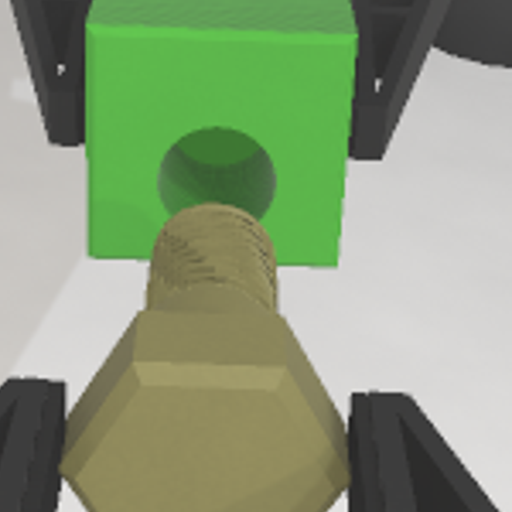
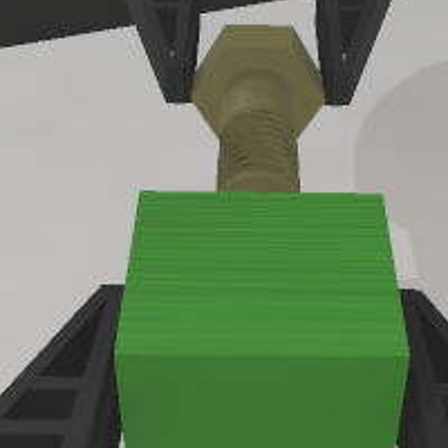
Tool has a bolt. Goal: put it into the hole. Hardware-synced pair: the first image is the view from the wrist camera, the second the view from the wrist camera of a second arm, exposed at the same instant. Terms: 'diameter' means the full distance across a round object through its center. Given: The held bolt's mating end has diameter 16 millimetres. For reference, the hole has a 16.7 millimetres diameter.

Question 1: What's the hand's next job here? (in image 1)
It's lined up and straight, so slide it straight in.
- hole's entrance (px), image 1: [216, 183]
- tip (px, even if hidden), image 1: [213, 258]
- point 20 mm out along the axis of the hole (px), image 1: [214, 244]
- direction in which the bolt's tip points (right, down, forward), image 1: [0.02, -0.49, 0.87]
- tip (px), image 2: [258, 208]
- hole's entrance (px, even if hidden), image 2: [258, 294]
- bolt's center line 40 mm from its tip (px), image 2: [258, 96]
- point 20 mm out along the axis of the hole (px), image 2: [258, 220]
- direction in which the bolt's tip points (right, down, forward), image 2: [0.01, 0.63, -0.77]
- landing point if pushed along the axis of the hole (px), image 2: [258, 295]
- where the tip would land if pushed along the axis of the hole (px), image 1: [216, 183]
